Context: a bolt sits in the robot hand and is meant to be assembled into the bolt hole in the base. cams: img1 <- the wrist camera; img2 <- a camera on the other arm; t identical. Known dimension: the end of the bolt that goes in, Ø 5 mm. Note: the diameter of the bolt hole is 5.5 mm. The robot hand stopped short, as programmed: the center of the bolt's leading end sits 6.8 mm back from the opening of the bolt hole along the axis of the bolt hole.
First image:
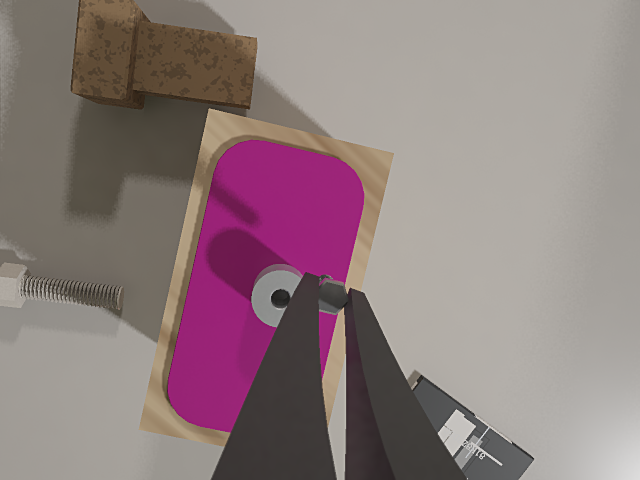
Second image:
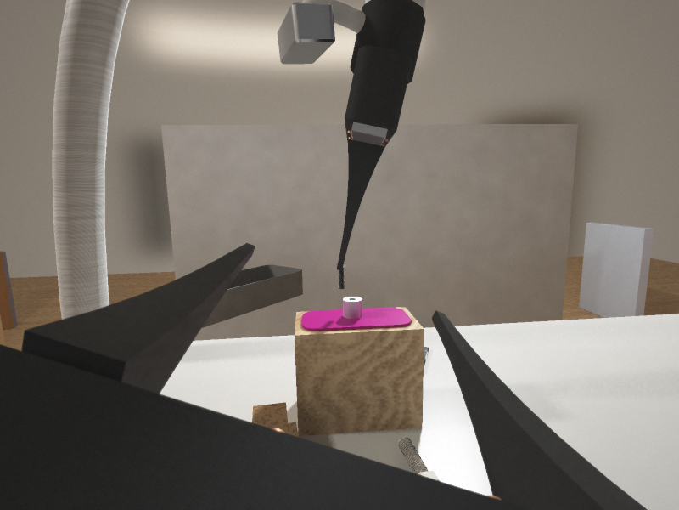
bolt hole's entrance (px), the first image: (280, 299)
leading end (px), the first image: (324, 283)
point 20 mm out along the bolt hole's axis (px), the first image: (281, 313)
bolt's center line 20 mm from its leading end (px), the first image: (330, 295)
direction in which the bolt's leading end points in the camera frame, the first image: [-0.06, -0.09, 0.99]
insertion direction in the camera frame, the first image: [-0.07, -0.09, 0.99]
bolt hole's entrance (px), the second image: (352, 299)
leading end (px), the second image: (341, 288)
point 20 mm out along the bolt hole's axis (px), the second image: (352, 275)
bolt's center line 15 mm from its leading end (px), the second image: (341, 271)
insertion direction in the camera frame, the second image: [0.02, 0.99, 0.17]
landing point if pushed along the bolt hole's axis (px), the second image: (341, 296)
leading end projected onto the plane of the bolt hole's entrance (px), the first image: (322, 279)

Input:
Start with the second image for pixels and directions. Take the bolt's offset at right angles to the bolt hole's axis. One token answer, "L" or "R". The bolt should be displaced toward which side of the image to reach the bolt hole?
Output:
R

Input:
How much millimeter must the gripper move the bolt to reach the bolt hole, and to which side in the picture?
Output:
9.0 mm to the right

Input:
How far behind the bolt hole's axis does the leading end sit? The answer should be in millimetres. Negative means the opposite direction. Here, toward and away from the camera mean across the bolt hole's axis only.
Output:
9.5

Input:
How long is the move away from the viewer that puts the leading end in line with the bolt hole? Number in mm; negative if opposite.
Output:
-9.5

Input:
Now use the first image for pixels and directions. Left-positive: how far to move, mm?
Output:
11.9 mm

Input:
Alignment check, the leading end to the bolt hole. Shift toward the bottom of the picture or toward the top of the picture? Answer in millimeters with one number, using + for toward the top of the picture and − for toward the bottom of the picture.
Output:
-5.5
